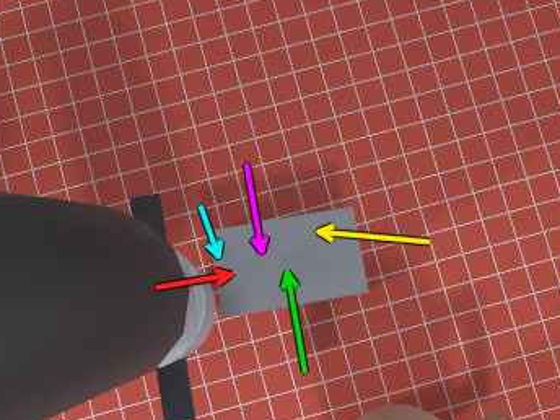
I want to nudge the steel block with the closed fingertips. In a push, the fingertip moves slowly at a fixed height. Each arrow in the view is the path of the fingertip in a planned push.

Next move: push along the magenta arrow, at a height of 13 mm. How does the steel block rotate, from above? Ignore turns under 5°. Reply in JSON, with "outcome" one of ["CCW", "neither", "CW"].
{"outcome": "CCW"}
